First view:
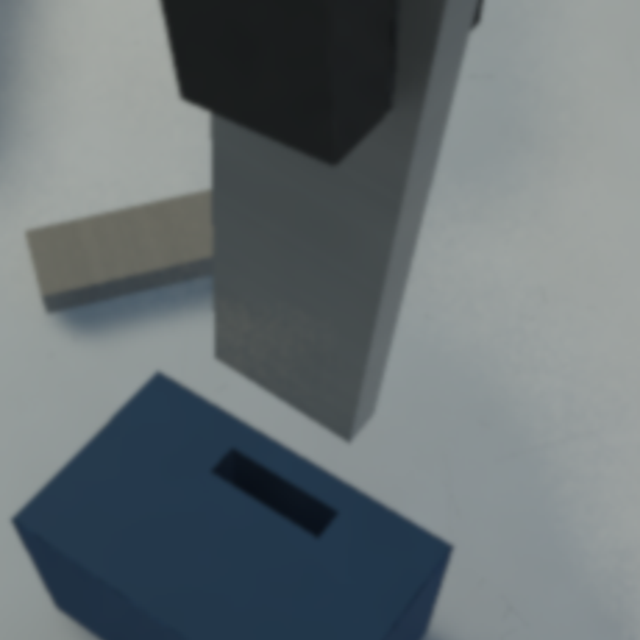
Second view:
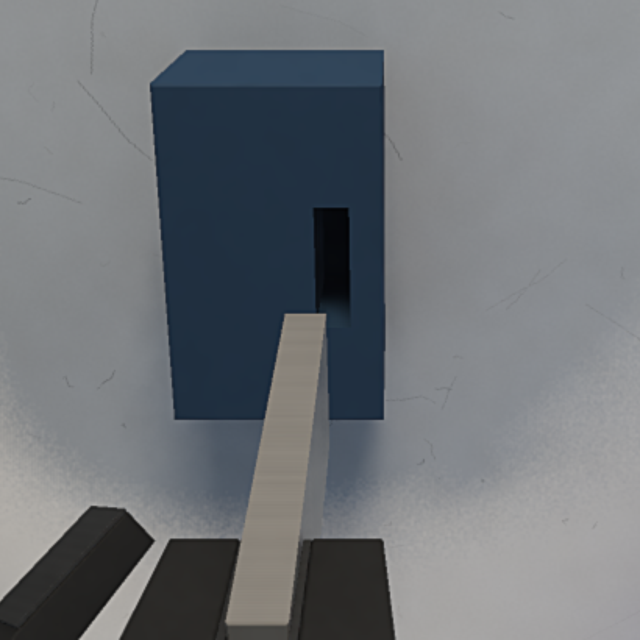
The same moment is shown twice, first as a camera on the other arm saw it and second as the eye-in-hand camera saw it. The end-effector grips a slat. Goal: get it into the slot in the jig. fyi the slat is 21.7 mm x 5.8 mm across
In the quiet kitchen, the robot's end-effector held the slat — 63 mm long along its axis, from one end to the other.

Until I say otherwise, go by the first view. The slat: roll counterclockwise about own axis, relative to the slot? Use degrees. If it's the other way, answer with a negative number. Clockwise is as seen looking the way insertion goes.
0
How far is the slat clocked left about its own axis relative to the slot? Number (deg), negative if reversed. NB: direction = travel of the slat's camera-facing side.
0
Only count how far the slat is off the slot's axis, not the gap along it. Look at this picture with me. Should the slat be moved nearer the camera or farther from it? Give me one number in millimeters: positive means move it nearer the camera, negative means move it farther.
-5 mm
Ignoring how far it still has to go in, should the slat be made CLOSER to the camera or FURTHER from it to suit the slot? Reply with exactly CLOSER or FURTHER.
FURTHER
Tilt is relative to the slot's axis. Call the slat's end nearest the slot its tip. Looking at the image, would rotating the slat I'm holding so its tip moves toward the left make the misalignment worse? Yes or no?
Yes
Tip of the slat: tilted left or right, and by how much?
Left by 4°
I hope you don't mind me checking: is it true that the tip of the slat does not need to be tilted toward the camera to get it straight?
No
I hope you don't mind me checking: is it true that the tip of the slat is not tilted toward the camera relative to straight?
Yes
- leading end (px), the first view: [293, 386]
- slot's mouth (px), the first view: [274, 491]
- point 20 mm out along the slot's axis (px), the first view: [271, 418]
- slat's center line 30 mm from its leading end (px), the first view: [312, 213]
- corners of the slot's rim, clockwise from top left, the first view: [231, 446], [339, 512], [318, 538], [209, 471]
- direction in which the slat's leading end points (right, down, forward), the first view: [-0.05, 0.43, 0.90]
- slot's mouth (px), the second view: [332, 268]
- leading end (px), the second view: [308, 379]
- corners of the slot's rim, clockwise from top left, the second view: [313, 207], [349, 207], [350, 327], [316, 327]
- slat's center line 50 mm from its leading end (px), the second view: [275, 616]
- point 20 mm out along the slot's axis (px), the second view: [325, 312]
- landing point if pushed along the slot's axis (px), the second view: [321, 296]
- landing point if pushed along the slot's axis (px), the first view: [292, 515]
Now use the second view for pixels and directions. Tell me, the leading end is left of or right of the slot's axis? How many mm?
left, 1 mm
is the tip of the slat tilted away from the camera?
no
